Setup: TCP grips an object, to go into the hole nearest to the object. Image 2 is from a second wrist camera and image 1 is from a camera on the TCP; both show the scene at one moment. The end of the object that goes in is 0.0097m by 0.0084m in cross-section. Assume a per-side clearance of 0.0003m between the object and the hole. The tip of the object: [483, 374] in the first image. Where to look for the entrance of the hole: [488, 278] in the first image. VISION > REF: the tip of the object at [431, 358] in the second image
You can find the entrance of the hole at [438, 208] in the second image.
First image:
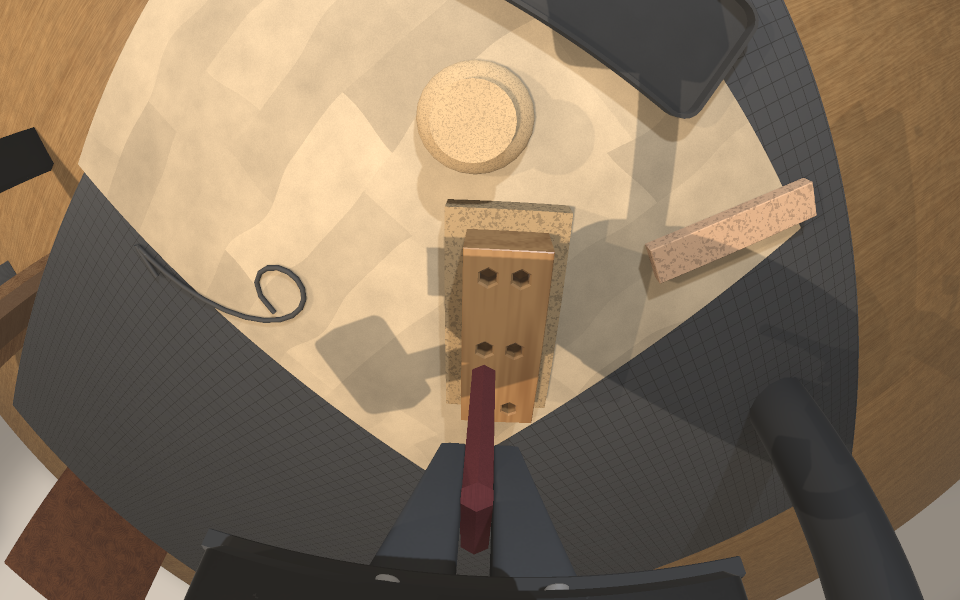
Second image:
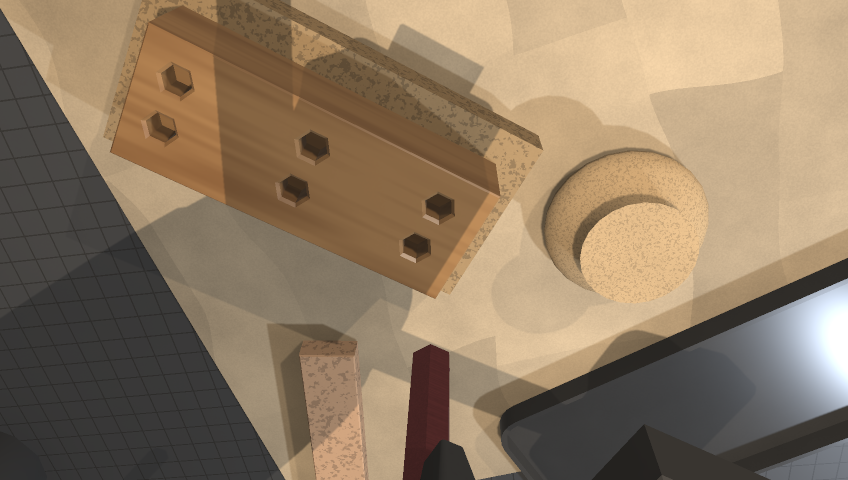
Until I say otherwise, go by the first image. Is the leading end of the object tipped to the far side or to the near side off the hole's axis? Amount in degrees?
0.0°
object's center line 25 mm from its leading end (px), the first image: [481, 422]
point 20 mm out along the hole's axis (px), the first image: [487, 296]
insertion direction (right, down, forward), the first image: [0.04, -0.49, 0.87]
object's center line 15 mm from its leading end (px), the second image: [429, 403]
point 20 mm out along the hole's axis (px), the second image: [437, 236]
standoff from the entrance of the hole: 80.0 mm
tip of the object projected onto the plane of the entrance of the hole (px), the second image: [438, 208]
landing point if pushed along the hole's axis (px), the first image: [488, 278]
